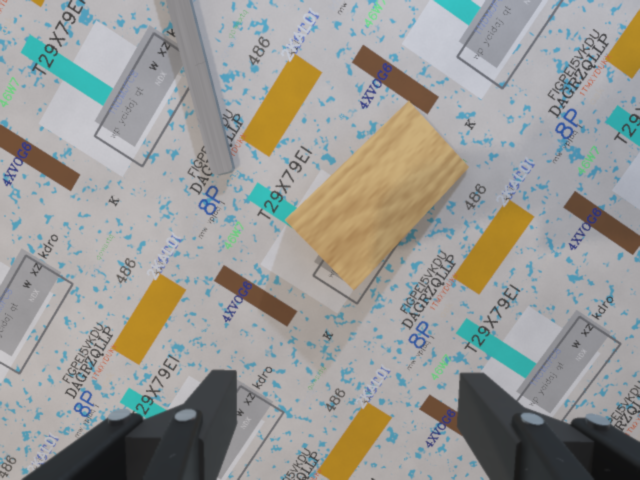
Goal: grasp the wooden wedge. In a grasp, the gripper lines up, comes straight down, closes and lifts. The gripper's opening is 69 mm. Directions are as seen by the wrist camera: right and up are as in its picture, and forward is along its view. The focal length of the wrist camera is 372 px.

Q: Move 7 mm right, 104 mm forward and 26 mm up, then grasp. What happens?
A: It slips out of the fingers as they lift.

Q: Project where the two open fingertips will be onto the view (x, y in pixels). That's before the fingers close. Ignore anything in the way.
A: (288, 279) and (405, 281)

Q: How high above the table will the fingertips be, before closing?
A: 29 mm

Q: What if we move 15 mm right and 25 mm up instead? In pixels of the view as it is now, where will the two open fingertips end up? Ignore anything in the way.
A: (286, 317) and (507, 320)

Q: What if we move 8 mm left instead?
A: (212, 398) and (433, 400)

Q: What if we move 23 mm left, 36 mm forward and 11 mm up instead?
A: (200, 334) and (369, 336)

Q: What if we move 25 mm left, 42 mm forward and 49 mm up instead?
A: (199, 239) and (361, 241)
